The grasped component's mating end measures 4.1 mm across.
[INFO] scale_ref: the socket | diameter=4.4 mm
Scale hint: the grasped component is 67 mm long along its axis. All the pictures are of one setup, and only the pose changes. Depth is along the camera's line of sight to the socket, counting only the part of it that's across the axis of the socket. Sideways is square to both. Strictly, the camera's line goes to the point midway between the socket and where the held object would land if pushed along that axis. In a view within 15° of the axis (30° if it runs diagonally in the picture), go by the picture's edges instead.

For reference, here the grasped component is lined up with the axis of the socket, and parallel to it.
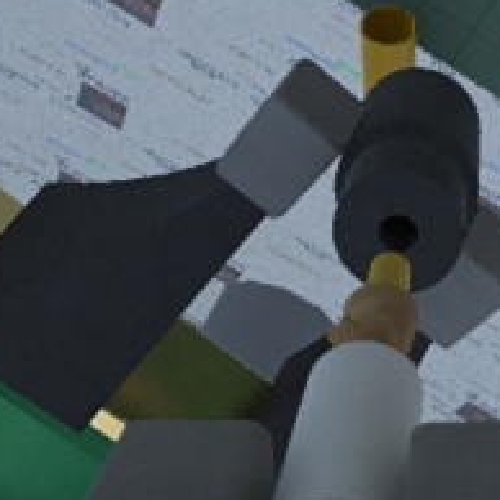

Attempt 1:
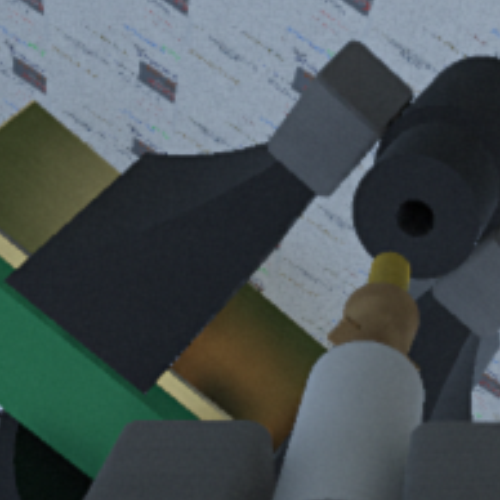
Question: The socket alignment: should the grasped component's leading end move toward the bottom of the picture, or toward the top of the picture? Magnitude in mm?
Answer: up, 1.5 mm

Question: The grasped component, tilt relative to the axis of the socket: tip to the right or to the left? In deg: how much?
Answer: left, 10°
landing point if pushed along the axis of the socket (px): [416, 231]

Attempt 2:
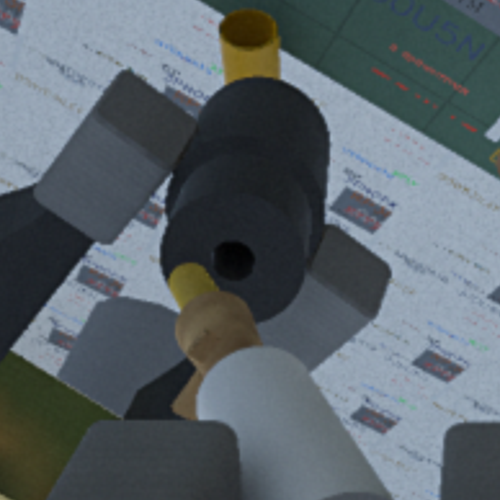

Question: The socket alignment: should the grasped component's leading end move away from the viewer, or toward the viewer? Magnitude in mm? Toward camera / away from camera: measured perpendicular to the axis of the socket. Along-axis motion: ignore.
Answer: toward, 2.8 mm

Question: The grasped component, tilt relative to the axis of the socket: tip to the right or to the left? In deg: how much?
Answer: left, 17°
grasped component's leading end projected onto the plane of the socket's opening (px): [191, 274]

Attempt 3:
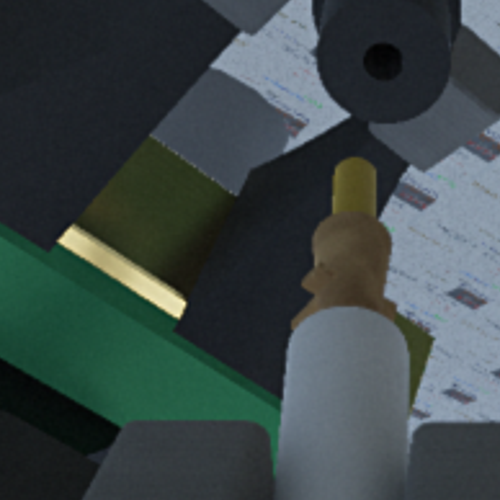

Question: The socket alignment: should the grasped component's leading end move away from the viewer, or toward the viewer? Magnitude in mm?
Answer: toward, 3.9 mm

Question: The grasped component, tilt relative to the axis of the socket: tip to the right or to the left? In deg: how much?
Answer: left, 2°
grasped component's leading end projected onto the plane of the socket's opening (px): [363, 93]

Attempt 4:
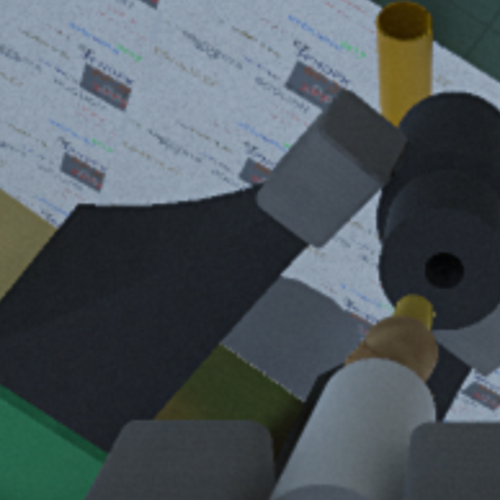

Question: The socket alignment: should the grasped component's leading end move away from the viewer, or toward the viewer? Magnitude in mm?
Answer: toward, 1.4 mm

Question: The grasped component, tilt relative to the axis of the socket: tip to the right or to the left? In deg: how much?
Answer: right, 4°
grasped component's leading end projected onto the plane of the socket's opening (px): [418, 279]

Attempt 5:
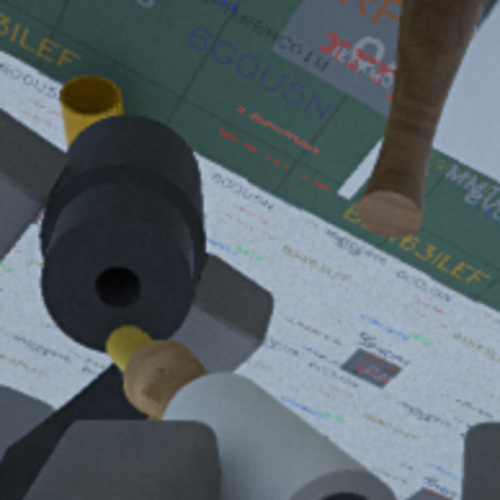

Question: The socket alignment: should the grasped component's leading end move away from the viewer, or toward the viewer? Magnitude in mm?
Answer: toward, 5.2 mm

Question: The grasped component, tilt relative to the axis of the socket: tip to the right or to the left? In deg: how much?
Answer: left, 17°
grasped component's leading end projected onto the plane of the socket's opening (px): [128, 337]
